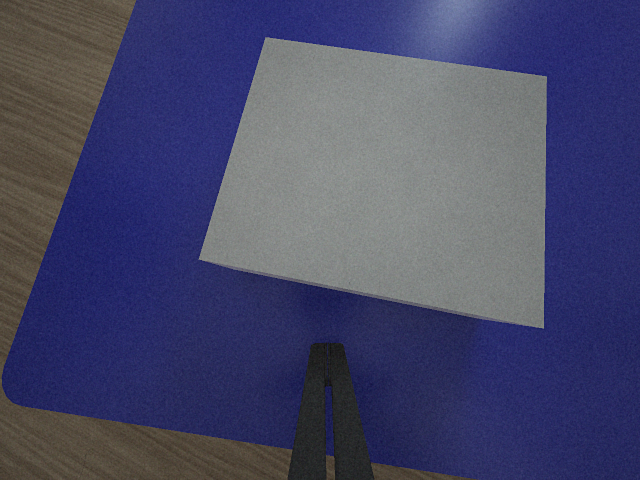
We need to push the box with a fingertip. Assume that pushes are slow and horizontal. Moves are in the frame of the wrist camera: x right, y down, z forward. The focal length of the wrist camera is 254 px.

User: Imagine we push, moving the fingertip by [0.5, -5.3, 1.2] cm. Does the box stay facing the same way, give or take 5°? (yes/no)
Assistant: no

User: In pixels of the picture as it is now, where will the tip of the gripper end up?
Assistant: [335, 229]

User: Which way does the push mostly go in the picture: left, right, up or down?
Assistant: up
